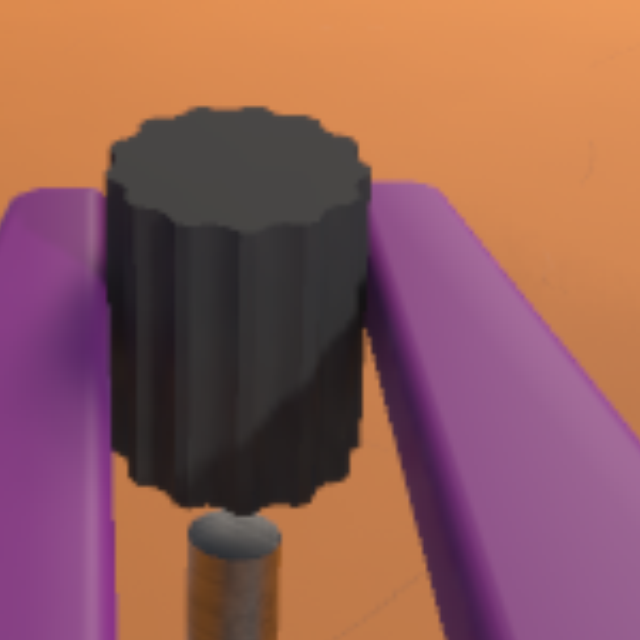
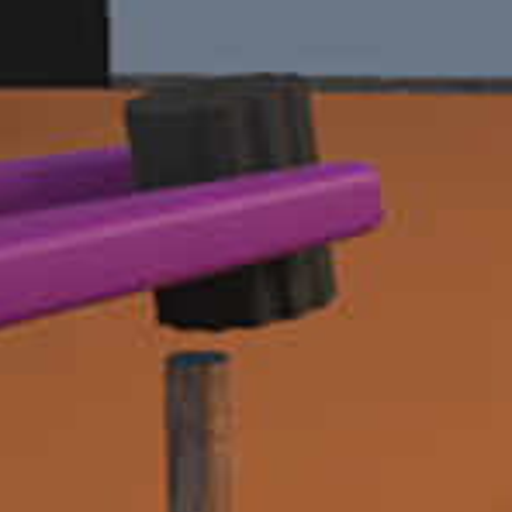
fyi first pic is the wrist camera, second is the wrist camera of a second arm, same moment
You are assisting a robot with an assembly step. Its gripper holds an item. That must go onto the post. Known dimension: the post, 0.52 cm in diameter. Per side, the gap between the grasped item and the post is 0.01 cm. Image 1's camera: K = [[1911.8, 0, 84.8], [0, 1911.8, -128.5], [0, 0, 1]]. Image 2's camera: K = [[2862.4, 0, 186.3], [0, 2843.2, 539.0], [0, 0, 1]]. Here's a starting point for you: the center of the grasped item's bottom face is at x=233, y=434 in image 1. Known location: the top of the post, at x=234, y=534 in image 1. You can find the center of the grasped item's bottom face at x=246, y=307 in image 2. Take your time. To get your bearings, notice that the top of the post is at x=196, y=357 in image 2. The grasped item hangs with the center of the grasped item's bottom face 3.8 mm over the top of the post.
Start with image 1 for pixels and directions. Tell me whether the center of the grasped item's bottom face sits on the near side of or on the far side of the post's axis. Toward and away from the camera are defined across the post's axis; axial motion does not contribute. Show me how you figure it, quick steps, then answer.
Image 1: leading end at x=233, y=434, post at x=234, y=534
Image 2: leading end at x=246, y=307, post at x=196, y=357
Let g be the gap along the axis, d the offset away from image 1's camera, and s the offset to the right in image 1
s ≈ -0.2 mm
In image 1 it looks 5.4 mm out along the axis: 0.86 g + 0.51 d = 5.4
In image 2 it looks 4.0 mm across the axis (right is positive): 0.99 d + 0.12 s = 4.0
Solving: g = 3.9 mm, d = 4.1 mm
Answer: Far side
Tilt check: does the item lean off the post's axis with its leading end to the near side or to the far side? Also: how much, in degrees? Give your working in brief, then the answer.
If it were straight, the item would be seen about 62° from end-on
It's seen about 54° from end-on
Its upper end leans 62 - 54 = 8° to the near side, so its leading end points to the far side
Answer: Far side, 8°
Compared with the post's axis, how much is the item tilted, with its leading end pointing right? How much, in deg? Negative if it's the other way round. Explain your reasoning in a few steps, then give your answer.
Leading end at x=233, y=434
10 mm back along its center line: x=235, y=280
If it were straight, that would be at x=237, y=269
The difference has a component of 2.1 px left
At about 18.19 px/mm, that's 2.1 / 18.19 = 0.1 mm
Its upper end leans asin(0.1 / 10) = 1° that way, so its leading end points right
Answer: 1
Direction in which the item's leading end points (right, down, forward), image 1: [0.01, 0.94, 0.33]
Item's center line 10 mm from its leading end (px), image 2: x=227, y=182
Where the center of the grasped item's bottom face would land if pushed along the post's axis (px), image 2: x=247, y=354
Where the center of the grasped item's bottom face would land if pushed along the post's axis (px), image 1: x=231, y=495
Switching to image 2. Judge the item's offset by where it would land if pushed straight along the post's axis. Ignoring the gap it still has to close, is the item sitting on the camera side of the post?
No
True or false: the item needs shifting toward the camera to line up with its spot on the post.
True
